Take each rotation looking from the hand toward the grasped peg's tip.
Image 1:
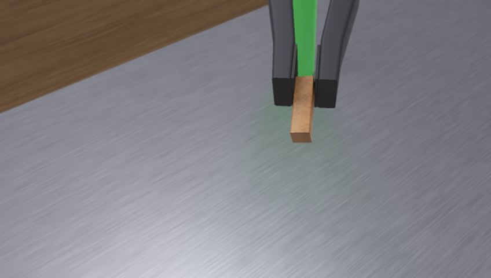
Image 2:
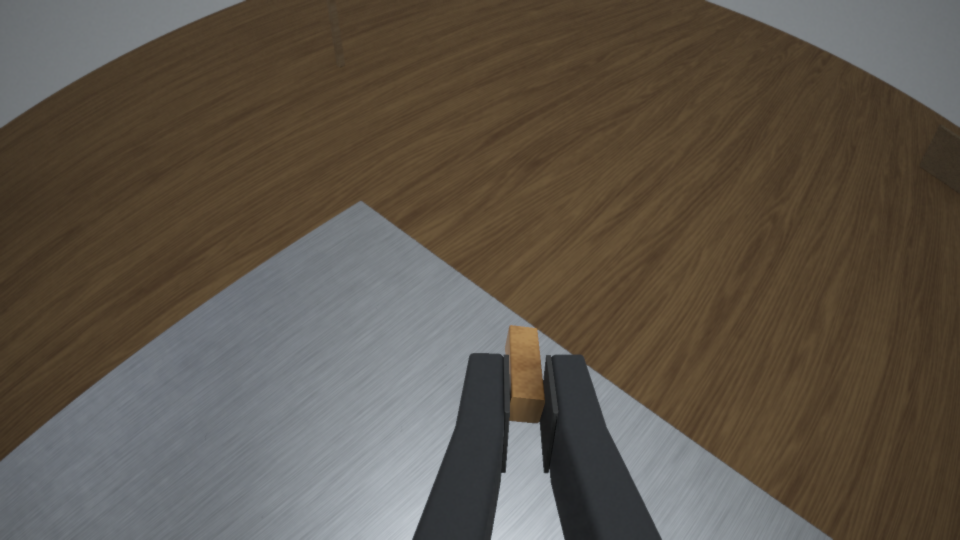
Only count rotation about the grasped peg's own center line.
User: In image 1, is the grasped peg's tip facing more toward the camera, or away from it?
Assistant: Toward
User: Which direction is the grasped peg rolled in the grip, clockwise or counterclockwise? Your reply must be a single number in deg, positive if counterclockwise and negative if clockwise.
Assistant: -7
